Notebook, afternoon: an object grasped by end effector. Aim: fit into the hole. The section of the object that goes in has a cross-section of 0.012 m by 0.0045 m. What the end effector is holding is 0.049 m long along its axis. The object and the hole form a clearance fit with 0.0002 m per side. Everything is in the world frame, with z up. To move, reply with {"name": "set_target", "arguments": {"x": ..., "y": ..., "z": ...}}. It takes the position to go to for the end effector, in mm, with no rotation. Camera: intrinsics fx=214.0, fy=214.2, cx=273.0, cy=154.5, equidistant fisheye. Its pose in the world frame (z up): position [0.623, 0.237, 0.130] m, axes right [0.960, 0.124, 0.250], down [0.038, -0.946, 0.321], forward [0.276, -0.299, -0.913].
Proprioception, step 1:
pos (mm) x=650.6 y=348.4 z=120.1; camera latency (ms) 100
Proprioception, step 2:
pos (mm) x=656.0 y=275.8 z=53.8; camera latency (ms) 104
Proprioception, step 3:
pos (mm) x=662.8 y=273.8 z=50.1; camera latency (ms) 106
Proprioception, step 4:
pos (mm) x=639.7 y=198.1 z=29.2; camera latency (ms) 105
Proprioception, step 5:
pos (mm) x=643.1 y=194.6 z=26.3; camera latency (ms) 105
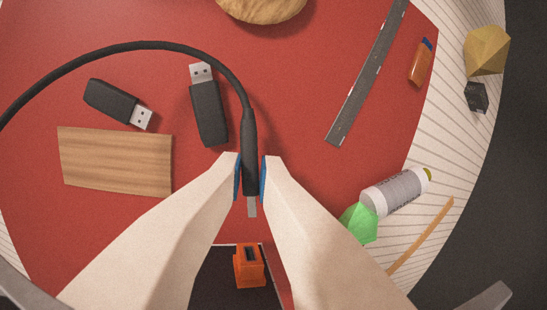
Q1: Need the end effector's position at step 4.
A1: x=639.7 y=198.1 z=29.2
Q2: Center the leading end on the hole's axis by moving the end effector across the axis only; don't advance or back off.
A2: {"name": "set_target", "arguments": {"x": 643.4, "y": 194.6, "z": 27.0}}
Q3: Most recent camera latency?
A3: 105 ms
